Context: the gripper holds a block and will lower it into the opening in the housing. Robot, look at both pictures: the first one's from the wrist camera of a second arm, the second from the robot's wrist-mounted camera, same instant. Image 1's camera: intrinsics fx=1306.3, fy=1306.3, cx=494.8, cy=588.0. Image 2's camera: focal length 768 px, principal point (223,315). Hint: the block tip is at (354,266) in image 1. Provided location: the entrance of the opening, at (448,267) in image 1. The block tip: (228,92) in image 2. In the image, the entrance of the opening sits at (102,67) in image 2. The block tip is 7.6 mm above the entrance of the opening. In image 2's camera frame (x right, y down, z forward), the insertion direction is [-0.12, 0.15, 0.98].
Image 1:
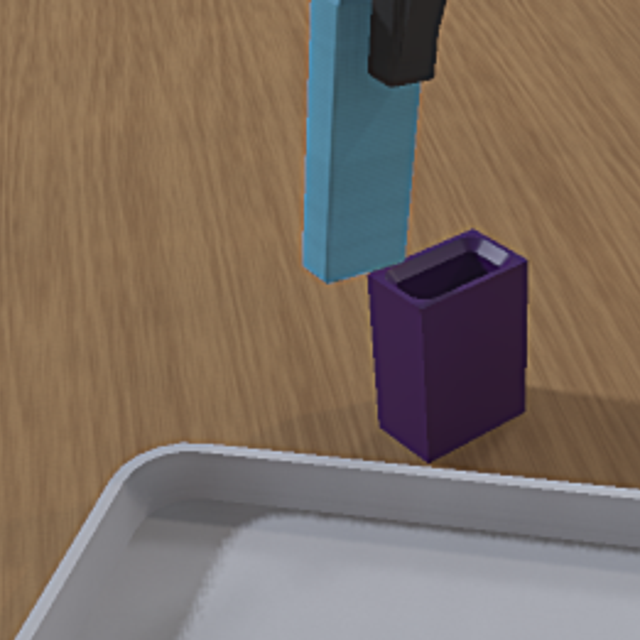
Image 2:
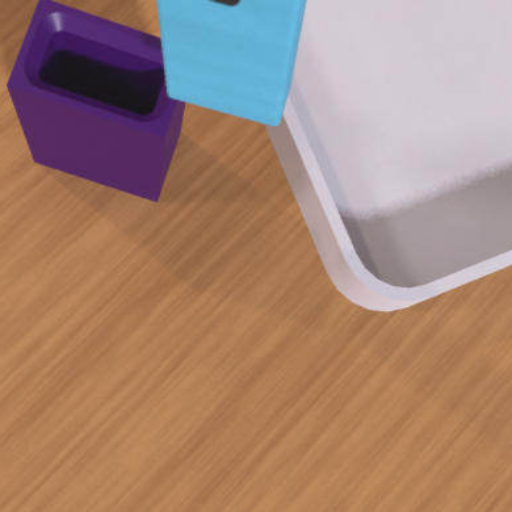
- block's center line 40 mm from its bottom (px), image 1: (368,34)
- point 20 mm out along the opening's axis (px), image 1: (445,166)
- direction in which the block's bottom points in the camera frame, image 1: [-0.13, 0.74, 0.66]
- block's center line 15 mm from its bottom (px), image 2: (231,35)
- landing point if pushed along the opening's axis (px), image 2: (223,113)
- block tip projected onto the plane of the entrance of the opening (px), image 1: (357,304)

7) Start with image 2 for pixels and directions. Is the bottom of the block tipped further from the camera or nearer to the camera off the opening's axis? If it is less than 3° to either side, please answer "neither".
nearer

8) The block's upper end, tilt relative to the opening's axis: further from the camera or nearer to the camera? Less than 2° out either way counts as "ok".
further

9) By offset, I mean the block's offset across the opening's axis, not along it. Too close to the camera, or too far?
Too close.

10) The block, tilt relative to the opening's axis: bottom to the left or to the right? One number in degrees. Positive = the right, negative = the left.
6

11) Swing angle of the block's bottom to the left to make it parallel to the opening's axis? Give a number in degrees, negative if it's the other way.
6
